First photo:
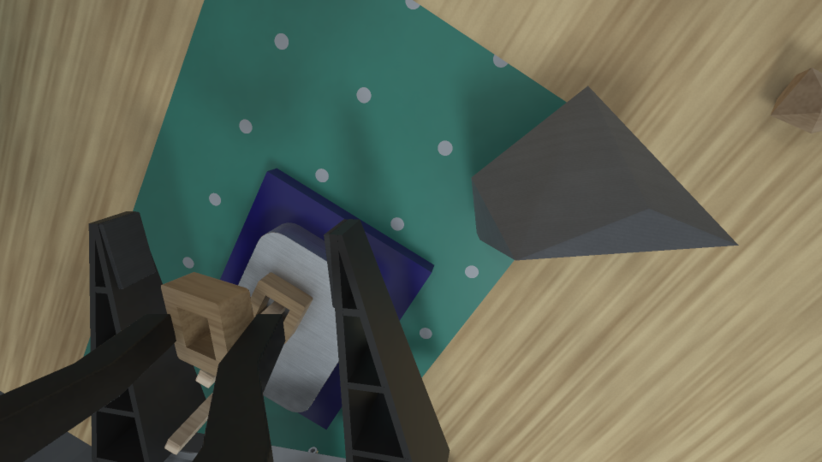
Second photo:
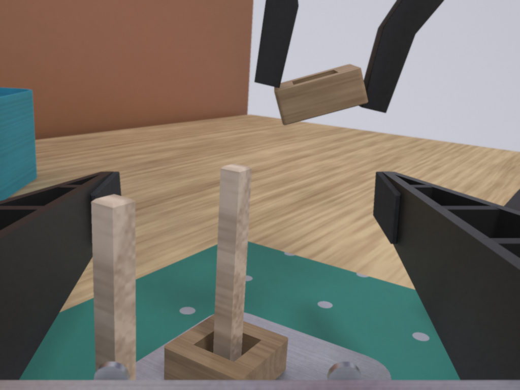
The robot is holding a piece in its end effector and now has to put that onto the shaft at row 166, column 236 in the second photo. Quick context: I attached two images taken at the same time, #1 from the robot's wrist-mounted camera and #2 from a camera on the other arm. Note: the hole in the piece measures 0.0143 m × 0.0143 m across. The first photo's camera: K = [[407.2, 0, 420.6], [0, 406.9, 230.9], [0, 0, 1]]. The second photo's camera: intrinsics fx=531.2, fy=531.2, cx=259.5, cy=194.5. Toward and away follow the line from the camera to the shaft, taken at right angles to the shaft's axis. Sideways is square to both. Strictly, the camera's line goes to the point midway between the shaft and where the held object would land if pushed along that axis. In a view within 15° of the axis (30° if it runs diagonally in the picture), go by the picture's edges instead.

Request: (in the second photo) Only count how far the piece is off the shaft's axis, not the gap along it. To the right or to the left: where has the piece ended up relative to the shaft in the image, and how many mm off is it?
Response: To the right, 24 mm
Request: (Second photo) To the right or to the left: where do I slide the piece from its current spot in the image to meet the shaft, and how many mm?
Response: To the left, 24 mm
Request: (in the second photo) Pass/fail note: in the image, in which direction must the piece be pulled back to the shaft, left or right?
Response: Left
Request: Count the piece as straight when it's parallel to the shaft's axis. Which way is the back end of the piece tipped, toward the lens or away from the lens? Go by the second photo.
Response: Toward the lens
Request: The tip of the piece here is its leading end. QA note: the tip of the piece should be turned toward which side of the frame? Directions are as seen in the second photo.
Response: Left
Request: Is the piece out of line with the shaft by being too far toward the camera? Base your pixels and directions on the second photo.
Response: No
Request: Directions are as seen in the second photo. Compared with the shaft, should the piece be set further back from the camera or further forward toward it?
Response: Further forward
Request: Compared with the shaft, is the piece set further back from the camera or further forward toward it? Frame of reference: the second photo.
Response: Further back
